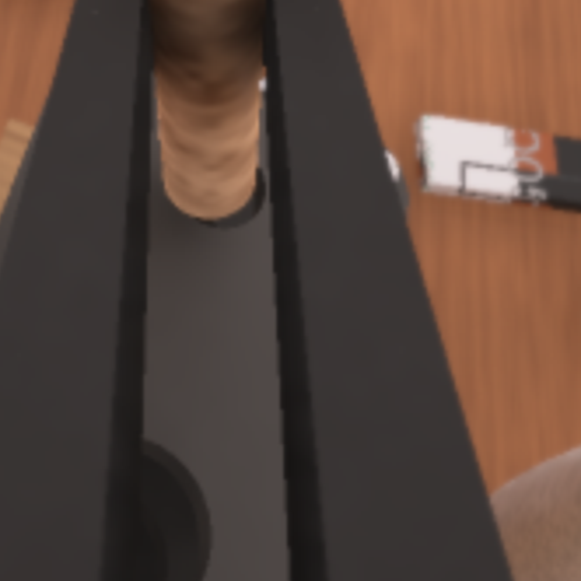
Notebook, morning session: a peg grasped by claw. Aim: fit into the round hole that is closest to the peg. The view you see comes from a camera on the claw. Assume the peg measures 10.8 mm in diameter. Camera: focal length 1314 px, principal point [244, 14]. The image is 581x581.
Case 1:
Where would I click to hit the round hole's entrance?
[219, 183]
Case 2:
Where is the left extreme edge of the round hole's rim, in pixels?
[172, 177]
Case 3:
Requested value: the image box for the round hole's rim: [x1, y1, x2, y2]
[173, 139, 265, 228]
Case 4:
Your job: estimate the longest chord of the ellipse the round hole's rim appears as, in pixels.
96
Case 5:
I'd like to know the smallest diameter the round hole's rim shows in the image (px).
84
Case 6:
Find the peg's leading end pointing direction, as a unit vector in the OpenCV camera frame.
[-0.02, 0.53, 0.85]
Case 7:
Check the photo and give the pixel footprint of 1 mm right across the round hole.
8.1
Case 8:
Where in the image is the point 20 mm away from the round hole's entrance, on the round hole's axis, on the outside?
[269, 107]
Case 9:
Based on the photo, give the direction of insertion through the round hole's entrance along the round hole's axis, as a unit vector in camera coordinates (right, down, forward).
[-0.28, 0.51, 0.81]
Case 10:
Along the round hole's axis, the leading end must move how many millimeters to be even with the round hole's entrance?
2.4 mm
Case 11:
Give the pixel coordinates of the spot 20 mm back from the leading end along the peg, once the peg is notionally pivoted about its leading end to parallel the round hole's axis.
[259, 102]
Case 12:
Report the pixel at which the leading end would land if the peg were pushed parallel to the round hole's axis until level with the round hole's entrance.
[204, 189]
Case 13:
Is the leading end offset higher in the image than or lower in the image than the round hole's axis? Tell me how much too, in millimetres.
1.0 mm lower
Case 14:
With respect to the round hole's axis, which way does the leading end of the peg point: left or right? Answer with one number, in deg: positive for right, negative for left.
15
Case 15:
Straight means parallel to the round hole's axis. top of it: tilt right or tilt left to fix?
right
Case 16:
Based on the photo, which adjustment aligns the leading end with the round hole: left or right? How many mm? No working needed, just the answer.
1.9 mm right
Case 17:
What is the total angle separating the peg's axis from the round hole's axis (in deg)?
15
